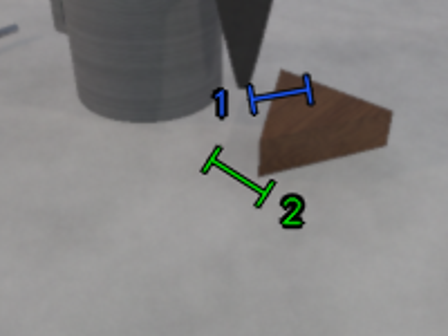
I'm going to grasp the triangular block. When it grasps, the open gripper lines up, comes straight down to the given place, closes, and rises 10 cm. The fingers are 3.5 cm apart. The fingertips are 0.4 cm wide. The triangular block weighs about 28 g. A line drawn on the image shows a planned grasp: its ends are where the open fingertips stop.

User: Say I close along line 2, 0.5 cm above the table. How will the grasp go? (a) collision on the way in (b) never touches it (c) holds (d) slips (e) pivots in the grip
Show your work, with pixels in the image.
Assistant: Open fingertips: (211, 159) and (265, 193)
Way in: clear.
Between the pads: nothing. They close 0.8 cm to the side of it.
Answer: b
